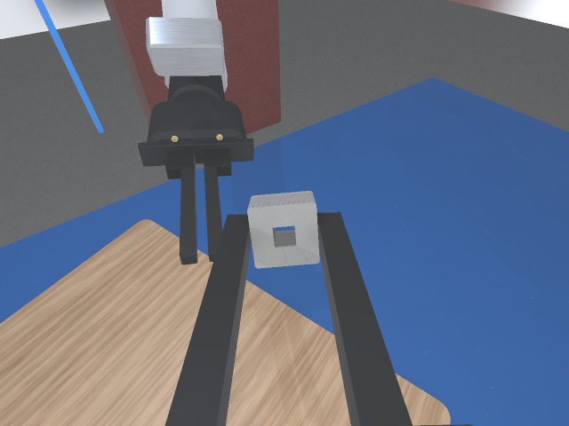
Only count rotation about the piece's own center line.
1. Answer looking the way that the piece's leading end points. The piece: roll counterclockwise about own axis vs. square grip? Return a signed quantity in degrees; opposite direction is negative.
+4
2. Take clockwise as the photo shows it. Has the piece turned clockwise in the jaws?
No
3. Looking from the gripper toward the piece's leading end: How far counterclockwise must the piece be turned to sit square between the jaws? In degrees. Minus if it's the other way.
-4
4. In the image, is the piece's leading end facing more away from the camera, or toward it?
Away
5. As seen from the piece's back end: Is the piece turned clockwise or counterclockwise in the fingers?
Counterclockwise
